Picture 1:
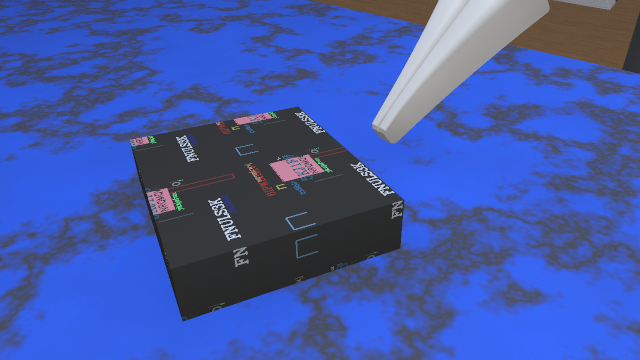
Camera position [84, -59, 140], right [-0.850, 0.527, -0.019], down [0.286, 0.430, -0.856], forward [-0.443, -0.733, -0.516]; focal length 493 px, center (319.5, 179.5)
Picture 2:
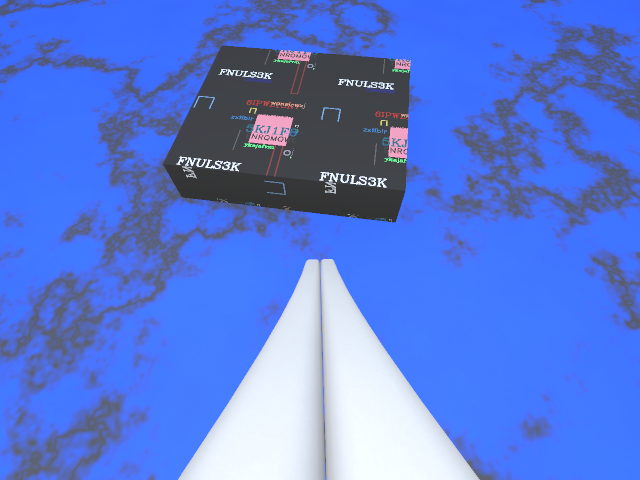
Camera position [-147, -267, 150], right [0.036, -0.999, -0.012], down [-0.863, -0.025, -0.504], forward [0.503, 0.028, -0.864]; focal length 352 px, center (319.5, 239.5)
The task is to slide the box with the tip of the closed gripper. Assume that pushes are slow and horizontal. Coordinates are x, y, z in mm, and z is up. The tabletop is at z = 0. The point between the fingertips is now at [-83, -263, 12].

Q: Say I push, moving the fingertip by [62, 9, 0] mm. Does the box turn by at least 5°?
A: No.

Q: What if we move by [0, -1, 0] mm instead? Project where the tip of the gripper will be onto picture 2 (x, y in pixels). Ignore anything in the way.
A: [321, 274]

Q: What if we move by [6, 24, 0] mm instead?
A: [267, 260]
